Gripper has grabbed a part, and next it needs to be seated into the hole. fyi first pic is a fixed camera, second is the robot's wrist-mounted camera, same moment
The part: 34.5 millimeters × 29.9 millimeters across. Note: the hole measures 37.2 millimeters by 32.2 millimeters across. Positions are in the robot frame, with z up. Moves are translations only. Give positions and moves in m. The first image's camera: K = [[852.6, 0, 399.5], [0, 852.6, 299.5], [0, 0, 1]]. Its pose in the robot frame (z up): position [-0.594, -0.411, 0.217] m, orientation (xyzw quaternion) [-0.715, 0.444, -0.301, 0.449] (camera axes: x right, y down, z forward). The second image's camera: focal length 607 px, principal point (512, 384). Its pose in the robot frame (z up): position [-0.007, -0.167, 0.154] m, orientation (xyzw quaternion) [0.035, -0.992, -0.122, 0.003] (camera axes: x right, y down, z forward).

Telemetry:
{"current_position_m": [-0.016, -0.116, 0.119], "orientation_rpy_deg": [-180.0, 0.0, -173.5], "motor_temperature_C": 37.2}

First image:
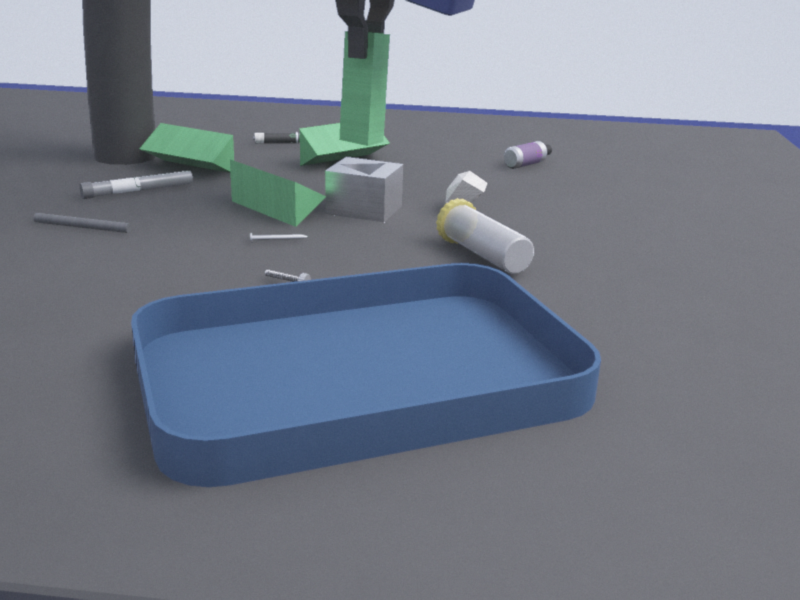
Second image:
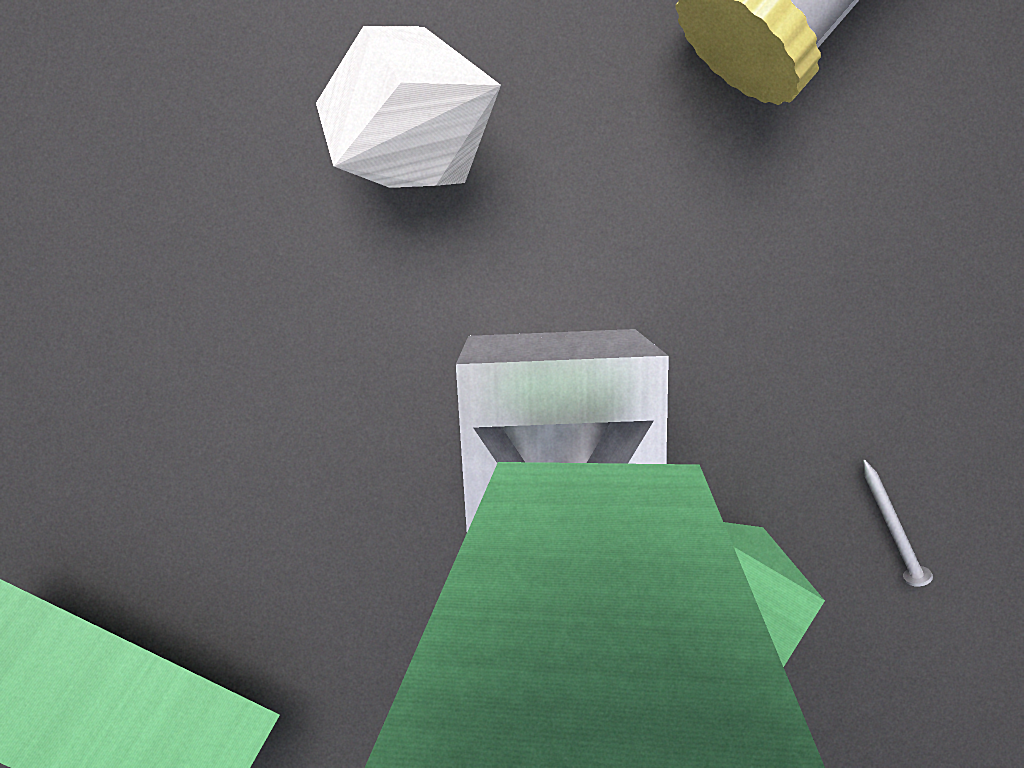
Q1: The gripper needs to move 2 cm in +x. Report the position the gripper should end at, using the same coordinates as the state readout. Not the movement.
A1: [0.004, -0.116, 0.119]
